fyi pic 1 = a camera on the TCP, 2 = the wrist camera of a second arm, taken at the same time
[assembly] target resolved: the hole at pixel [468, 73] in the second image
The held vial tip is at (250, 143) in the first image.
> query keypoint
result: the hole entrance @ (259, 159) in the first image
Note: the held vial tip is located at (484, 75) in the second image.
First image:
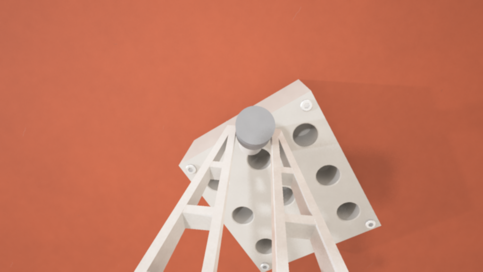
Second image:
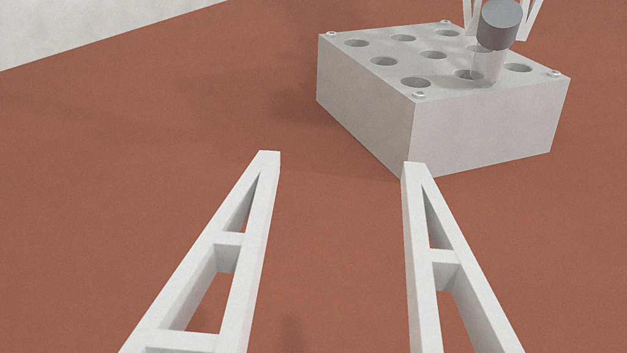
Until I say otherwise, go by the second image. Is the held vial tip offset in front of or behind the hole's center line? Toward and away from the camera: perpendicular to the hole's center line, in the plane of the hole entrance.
in front

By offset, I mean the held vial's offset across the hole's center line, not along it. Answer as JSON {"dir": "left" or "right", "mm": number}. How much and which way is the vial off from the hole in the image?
{"dir": "right", "mm": 7.1}

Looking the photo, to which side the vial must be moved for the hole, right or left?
Left

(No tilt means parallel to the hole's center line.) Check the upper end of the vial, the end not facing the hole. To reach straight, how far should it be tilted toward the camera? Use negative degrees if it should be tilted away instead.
-33°

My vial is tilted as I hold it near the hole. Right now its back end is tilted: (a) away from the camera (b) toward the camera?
b
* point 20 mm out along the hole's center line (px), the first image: (259, 177)
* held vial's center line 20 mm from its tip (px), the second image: (492, 46)
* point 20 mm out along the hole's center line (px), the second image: (476, 32)
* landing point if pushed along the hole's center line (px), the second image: (482, 84)
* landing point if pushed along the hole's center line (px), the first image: (250, 140)
